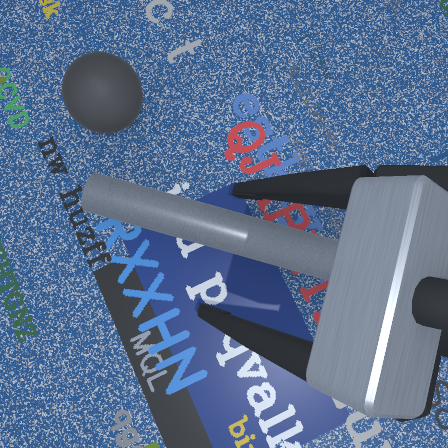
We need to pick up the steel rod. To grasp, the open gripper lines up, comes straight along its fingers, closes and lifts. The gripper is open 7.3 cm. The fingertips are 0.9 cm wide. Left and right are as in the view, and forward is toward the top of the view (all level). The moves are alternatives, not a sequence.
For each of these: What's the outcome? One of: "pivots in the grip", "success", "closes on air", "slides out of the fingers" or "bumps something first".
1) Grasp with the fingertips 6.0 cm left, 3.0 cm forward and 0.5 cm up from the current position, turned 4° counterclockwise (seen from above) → pivots in the grip
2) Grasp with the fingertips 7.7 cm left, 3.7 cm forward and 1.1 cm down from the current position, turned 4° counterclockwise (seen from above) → bumps something first
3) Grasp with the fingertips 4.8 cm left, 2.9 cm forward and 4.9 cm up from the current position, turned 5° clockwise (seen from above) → closes on air
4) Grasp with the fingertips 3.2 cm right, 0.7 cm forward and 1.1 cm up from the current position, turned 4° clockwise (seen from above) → slides out of the fingers
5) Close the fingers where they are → success
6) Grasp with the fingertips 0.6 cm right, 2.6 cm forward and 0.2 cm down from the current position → success
